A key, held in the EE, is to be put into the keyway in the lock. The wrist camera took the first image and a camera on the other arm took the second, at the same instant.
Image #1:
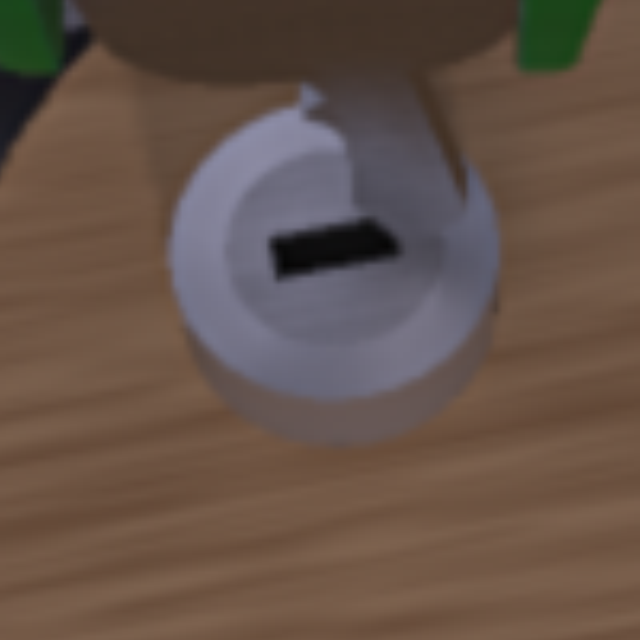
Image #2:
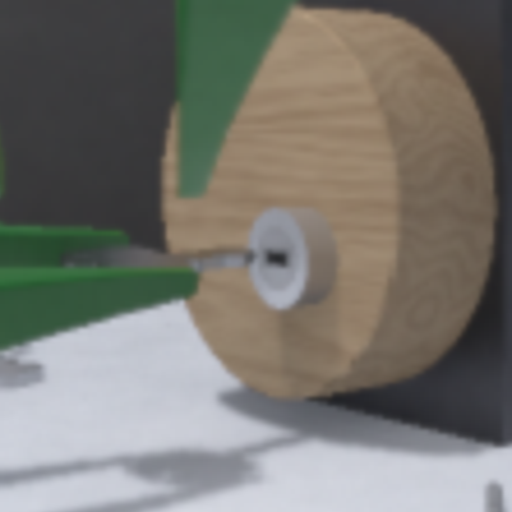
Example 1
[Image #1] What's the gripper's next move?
Swing the key's back end 11° to the right, pivoting on its leading end. Twist it 12° anticlockwise, as seen from its back end. Shift the key 0.0051 m to the left. Then push it straight in.
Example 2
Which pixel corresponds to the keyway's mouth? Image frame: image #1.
(334, 246)
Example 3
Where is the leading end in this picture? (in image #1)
(417, 218)
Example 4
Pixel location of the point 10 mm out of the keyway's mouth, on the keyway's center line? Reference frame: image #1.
(326, 172)
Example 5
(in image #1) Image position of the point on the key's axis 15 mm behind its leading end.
(363, 107)
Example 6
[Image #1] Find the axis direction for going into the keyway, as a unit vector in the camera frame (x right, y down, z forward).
[0.00, 0.40, 0.92]
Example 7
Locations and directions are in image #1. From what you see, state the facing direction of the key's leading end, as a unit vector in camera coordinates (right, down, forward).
[0.18, 0.37, 0.91]
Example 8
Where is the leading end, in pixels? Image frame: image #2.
(251, 255)
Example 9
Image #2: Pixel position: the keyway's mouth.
(276, 258)
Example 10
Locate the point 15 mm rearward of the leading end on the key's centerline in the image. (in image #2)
(197, 262)
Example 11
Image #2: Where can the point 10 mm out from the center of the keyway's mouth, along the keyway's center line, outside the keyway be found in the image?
(235, 262)
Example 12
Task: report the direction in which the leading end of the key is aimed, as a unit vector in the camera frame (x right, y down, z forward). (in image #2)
[0.74, -0.13, 0.66]
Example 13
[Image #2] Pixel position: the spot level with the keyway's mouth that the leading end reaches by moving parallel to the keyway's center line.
(261, 254)
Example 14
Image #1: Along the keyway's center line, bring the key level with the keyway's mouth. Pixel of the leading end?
(418, 237)
